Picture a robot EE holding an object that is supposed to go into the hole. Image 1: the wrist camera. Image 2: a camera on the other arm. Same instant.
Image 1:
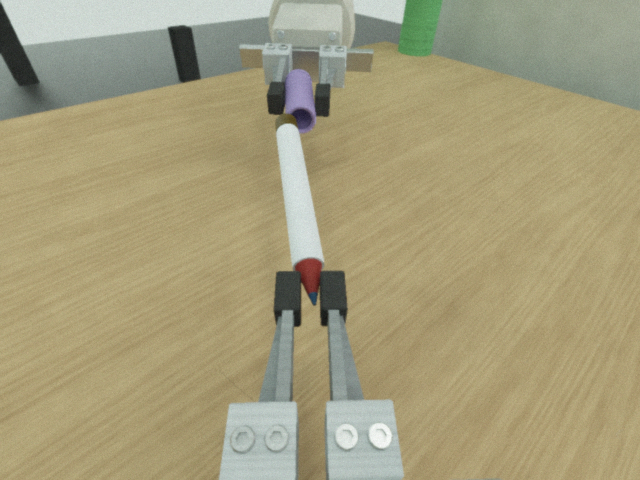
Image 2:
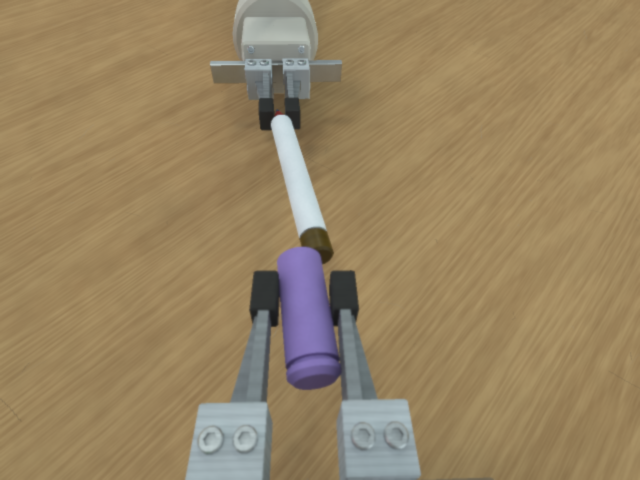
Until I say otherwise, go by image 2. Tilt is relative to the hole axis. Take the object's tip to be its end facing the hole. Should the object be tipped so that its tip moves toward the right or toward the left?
Its tip should move toward the left.
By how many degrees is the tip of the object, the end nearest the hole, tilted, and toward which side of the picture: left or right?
4.6° to the right
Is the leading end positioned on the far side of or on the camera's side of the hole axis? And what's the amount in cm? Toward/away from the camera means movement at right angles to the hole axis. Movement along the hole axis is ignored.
far side, 0.14 cm
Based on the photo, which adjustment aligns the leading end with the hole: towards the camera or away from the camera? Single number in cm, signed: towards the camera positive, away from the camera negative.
0.14
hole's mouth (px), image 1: x=300, y=120
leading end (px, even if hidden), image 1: x=285, y=122
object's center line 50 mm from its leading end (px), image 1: x=295, y=181
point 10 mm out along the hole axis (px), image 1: x=301, y=130
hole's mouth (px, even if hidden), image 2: x=298, y=260
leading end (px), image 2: x=319, y=257
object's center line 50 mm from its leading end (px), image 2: x=296, y=177
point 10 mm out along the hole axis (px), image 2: x=296, y=240
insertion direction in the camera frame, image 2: [0.14, 0.75, -0.64]
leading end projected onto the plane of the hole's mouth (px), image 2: x=320, y=258
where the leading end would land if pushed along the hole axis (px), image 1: x=285, y=121
